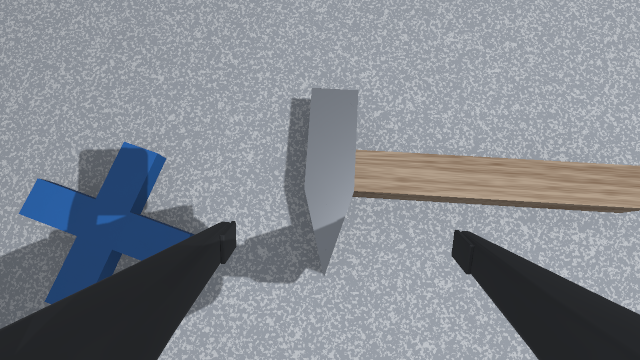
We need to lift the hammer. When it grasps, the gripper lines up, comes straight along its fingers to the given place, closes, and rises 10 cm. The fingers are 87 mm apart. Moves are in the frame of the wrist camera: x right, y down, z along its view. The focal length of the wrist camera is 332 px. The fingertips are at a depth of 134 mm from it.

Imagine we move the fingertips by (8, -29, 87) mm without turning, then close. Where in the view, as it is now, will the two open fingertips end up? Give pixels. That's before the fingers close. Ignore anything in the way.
(281, 169) and (412, 174)

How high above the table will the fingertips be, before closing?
18 mm

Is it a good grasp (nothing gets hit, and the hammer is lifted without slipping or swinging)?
No.

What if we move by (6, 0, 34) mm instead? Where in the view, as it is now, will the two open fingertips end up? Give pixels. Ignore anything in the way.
(265, 223) and (437, 229)

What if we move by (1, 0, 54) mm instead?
(262, 218) and (416, 224)

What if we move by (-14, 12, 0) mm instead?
(201, 264) and (417, 273)

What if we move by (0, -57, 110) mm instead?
(274, 133) and (392, 136)
